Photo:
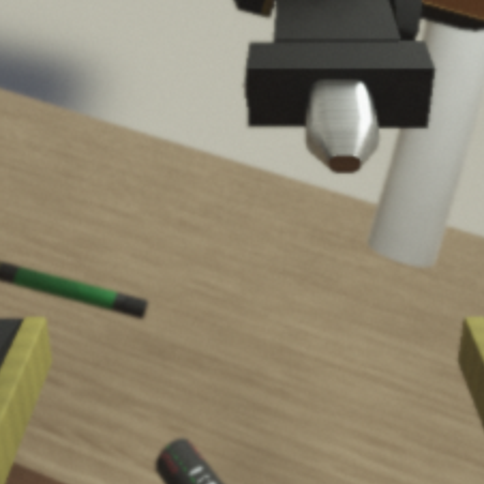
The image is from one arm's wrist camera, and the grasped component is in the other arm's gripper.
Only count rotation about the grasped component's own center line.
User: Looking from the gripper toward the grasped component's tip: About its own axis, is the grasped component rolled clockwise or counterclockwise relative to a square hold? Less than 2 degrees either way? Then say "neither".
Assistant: clockwise

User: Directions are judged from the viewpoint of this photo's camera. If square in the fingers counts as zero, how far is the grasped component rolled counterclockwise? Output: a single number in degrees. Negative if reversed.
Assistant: 16.6

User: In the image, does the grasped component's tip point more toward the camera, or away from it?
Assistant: toward

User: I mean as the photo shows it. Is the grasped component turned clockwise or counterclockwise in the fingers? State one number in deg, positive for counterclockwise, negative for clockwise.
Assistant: 16.6

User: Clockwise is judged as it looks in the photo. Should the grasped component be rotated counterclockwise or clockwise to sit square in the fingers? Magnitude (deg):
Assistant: 16.6 degrees clockwise
